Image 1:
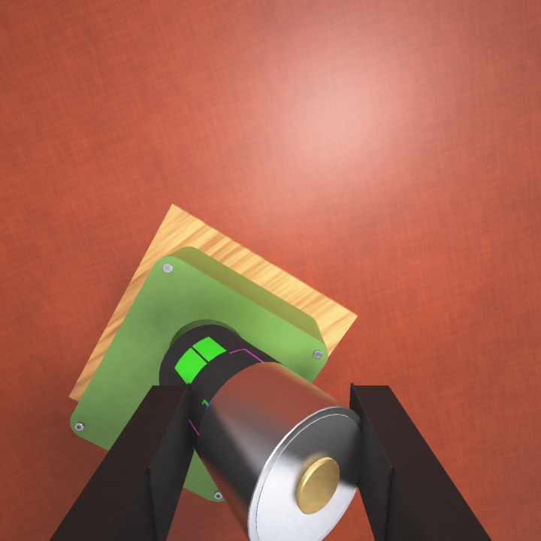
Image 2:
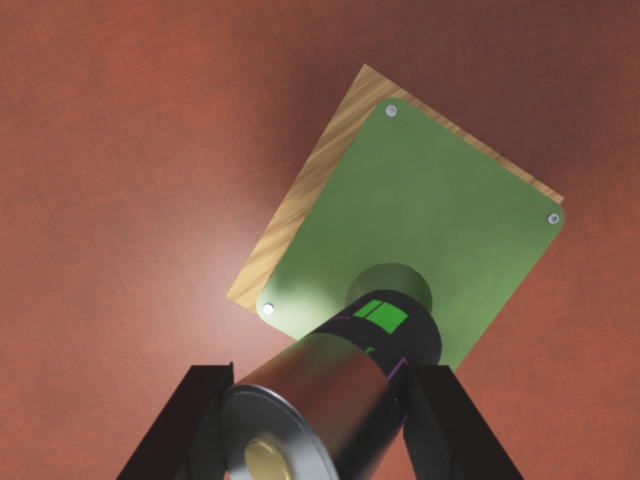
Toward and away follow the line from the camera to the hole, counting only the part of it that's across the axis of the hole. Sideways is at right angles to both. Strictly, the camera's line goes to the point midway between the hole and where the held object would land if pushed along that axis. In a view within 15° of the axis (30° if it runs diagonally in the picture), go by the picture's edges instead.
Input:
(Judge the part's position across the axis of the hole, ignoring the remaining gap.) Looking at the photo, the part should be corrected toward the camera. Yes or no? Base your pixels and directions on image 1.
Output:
No
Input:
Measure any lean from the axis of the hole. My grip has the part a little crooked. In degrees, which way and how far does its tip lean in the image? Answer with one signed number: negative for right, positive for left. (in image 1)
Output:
30°
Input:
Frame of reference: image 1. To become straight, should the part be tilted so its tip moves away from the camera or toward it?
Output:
It should be tilted so its tip moves toward the camera.
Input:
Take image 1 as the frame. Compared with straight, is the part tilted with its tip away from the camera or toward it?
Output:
It's tilted with its tip away from the camera.
